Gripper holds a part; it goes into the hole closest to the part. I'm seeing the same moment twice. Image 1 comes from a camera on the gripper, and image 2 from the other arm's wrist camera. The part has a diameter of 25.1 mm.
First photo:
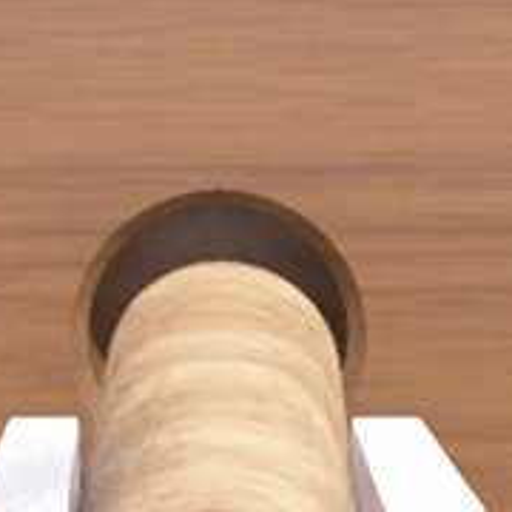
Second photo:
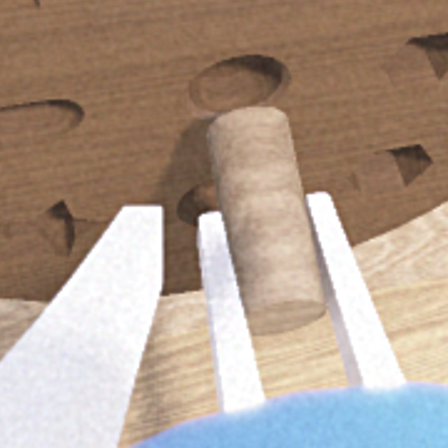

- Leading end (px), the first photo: (222, 375)
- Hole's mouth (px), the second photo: (237, 89)
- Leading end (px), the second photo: (247, 127)
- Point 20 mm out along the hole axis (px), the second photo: (252, 143)
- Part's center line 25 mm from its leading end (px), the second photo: (261, 205)

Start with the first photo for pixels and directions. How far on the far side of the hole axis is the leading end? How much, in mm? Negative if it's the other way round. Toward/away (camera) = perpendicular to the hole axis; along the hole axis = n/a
0

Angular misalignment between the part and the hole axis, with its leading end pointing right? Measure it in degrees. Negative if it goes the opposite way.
+4

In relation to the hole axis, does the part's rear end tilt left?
Yes
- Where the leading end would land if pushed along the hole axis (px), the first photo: (217, 337)

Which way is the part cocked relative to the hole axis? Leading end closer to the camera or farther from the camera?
Closer

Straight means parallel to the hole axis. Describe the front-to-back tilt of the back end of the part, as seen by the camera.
Leaning away from the camera
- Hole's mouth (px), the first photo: (218, 338)
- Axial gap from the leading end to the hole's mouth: 14 mm
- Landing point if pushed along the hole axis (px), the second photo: (237, 89)
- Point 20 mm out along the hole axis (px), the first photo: (226, 393)
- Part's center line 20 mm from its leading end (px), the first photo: (220, 455)

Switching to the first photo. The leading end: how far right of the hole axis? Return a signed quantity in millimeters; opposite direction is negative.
0
